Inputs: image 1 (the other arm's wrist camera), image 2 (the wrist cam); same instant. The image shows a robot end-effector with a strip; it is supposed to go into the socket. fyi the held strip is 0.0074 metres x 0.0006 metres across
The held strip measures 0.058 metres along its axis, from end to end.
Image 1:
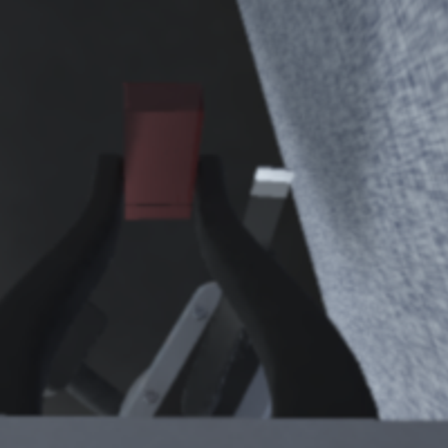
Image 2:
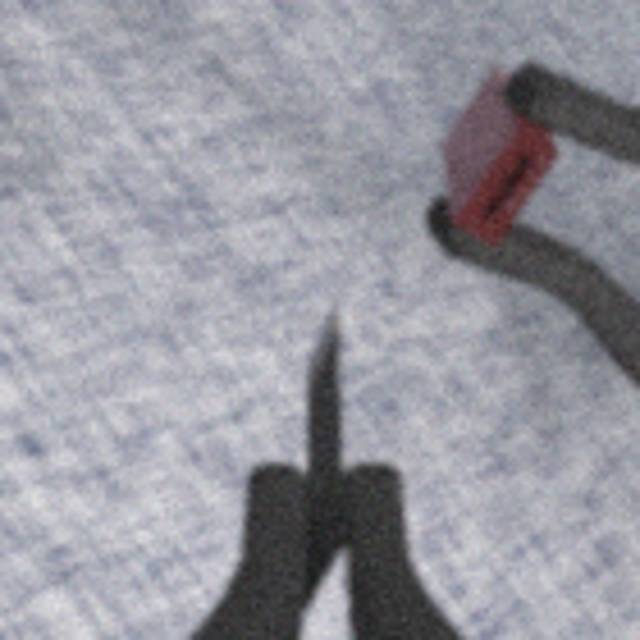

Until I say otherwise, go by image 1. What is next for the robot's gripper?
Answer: Twist the strip 6° clockwise, as seen from its back end. Shift the strip 22.0 mm to the left and 13.9 mm nearer to the camera. Then slide it straight in.
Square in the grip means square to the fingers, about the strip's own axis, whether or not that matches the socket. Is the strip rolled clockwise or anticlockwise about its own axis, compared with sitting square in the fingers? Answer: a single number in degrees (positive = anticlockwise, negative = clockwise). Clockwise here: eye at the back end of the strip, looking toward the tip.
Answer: -27
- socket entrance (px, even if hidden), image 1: x=157, y=205
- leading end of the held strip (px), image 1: x=276, y=168
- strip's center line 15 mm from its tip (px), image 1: x=264, y=207
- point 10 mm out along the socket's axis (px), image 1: x=155, y=230
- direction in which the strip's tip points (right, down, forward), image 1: [0.04, -0.57, -0.82]
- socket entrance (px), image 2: x=506, y=188
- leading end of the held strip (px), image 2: x=323, y=329
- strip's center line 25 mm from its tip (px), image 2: x=323, y=417
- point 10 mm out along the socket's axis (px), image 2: x=513, y=214
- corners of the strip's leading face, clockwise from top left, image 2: x=335, y=300, x=339, y=303, x=311, y=357, x=306, y=355
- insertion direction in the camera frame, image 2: [0.03, -0.45, 0.89]
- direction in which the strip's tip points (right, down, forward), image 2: [0.00, -0.45, 0.89]
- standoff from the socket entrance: 0.4 mm
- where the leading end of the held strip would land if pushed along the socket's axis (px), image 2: x=323, y=328
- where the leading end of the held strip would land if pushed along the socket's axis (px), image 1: x=276, y=167
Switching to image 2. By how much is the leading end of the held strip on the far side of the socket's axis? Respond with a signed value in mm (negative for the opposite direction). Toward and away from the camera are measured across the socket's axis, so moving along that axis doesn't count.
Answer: 14.4
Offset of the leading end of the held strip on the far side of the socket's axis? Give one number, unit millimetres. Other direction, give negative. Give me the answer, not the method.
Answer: 14.4
